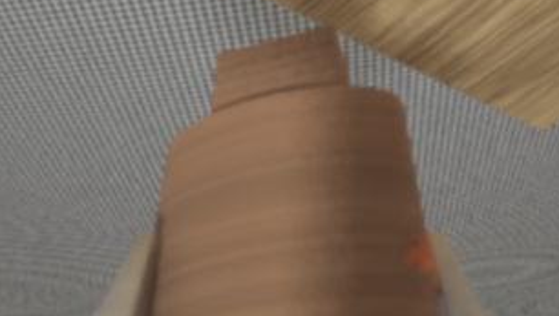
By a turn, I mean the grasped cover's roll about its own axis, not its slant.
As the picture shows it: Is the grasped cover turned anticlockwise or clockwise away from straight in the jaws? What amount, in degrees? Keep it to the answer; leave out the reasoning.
Anticlockwise, 17.4 deg

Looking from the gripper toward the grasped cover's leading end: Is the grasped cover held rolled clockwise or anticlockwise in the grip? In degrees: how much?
Anticlockwise, 17.4 deg
